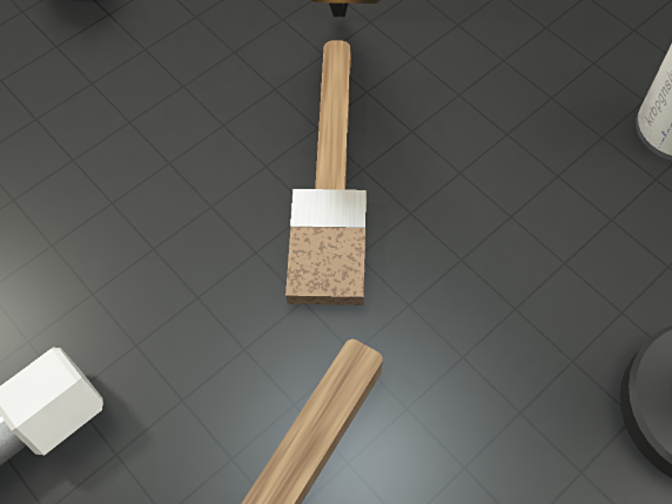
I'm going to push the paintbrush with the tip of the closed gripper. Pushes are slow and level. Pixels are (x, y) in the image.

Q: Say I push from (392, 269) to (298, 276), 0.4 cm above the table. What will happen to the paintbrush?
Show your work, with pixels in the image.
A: In the image, it goes mostly left.
The center of mass is at (330, 188).
The push's line passes below the center of mass.
Pushing left, below the center of mass, turns it clockwise.
Answer: It slides, and turns clockwise by about 25° (seen from above).
